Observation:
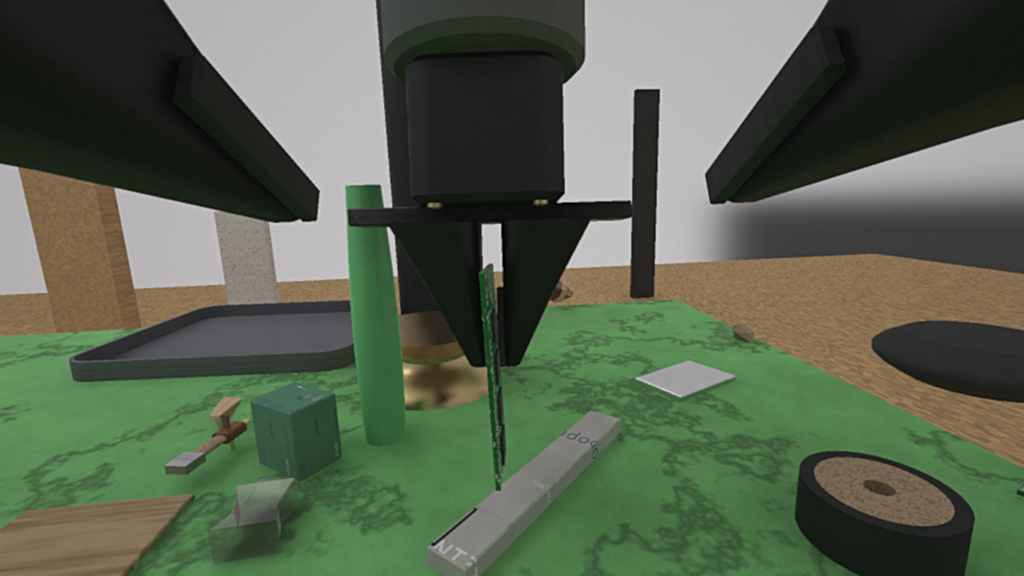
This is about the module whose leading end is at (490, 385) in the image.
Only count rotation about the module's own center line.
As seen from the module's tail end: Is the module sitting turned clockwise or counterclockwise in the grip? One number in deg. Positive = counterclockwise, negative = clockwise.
-2
